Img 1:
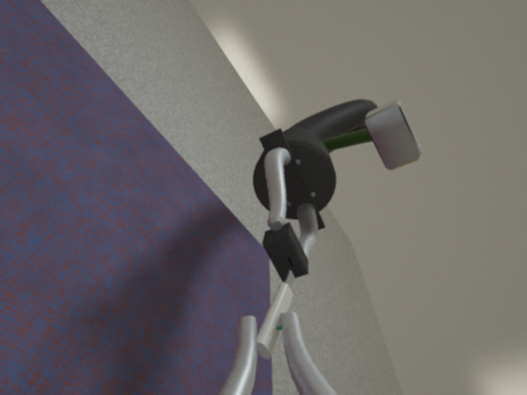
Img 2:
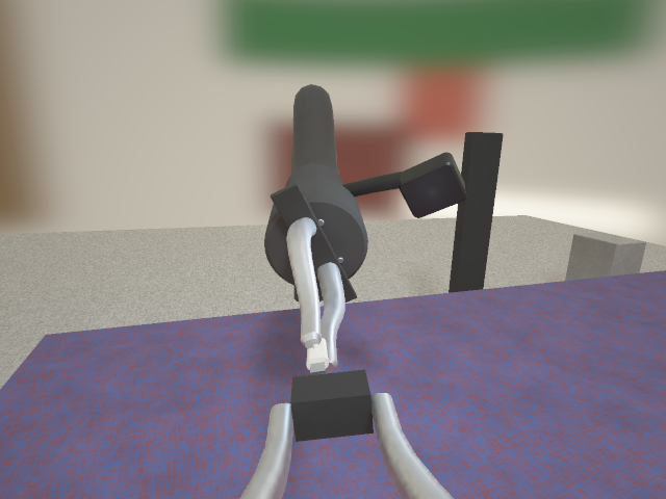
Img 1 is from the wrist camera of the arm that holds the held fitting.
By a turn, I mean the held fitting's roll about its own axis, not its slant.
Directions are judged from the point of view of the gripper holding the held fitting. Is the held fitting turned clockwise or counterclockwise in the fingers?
counterclockwise
